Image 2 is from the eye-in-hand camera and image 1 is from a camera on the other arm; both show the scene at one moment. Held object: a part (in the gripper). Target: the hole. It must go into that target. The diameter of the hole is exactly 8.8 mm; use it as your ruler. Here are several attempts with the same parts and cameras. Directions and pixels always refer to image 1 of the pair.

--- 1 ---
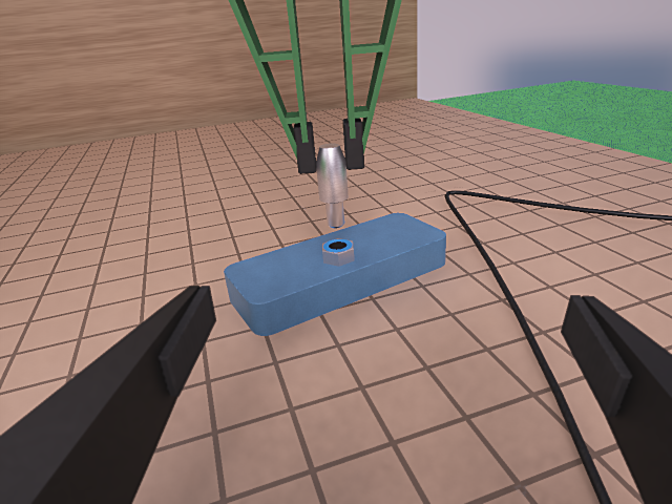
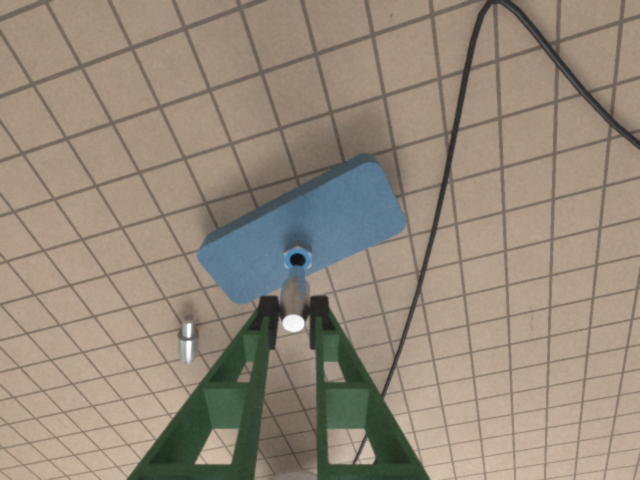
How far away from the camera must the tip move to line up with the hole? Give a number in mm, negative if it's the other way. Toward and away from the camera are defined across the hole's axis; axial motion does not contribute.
0.0
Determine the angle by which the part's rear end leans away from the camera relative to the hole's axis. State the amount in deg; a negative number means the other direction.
0
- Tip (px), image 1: [336, 225]
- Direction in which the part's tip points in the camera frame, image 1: [0.08, 0.89, 0.45]
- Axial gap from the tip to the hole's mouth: 10.5 mm

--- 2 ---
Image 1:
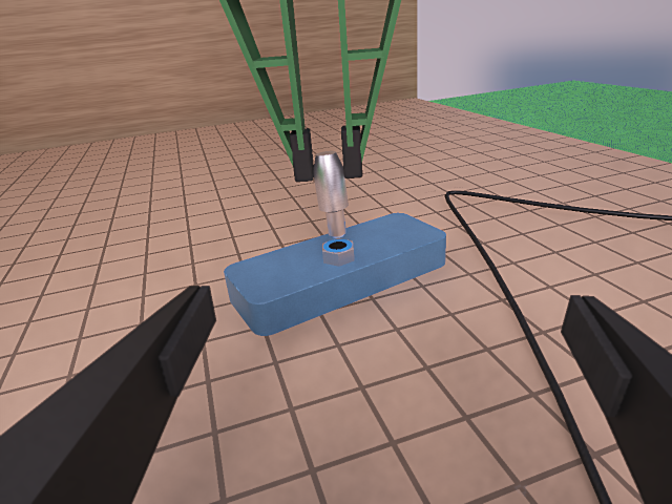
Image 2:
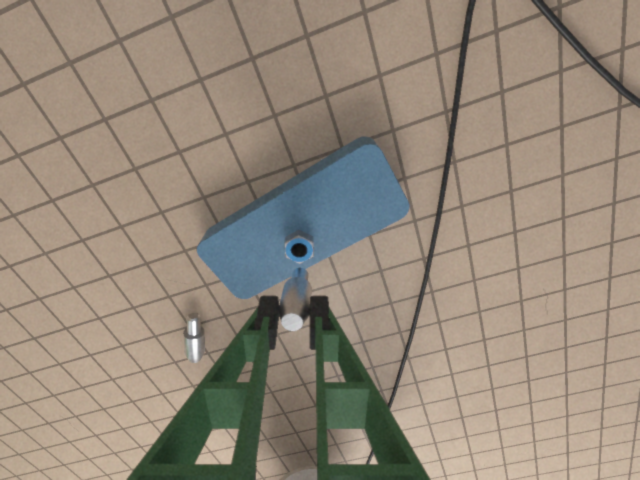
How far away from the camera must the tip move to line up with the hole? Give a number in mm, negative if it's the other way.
8.3
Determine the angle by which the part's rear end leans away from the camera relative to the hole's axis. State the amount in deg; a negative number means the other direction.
3
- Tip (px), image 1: [337, 235]
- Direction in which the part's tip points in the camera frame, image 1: [0.14, 0.91, 0.40]
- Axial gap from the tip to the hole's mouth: 9.1 mm

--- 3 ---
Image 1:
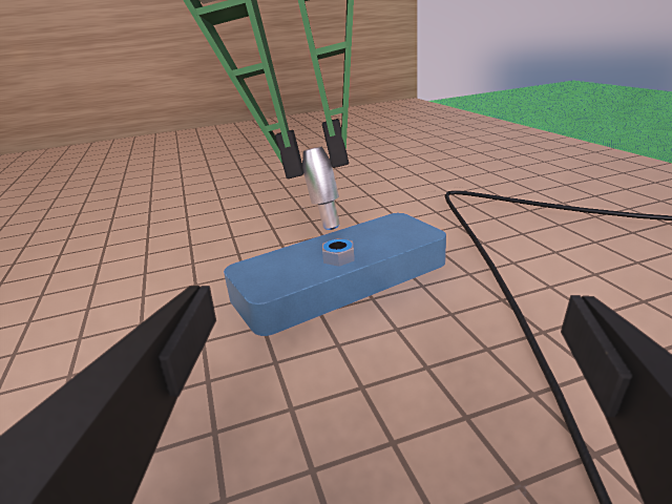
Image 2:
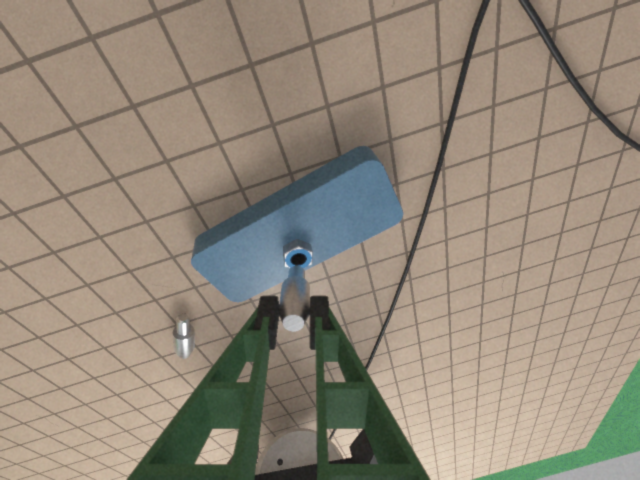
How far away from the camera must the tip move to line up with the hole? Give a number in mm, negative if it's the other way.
-0.4
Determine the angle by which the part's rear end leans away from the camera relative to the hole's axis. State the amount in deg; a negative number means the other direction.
10
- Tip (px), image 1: [332, 228]
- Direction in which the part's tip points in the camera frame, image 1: [0.23, 0.93, 0.29]
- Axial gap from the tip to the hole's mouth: 9.2 mm

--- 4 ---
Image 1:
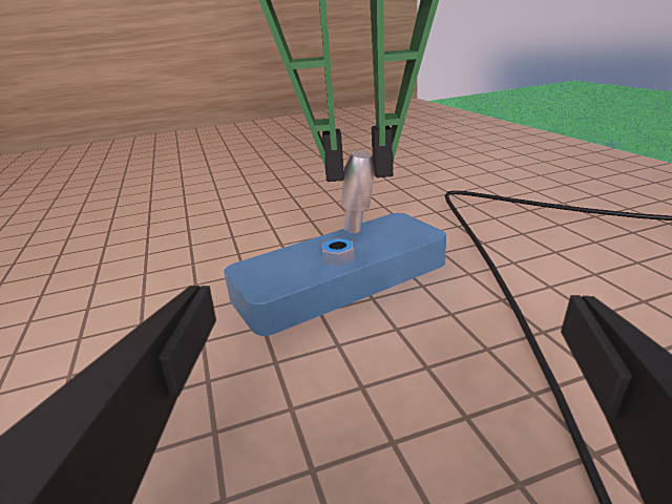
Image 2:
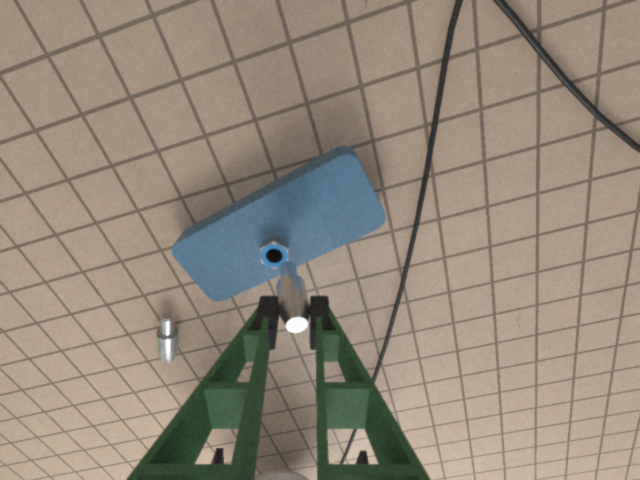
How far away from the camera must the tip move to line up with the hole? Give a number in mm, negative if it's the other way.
1.0
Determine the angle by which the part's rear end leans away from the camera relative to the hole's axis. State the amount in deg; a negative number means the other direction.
-7
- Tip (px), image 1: [351, 230]
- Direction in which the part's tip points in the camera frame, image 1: [-0.09, 0.83, 0.55]
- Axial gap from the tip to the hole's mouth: 7.8 mm
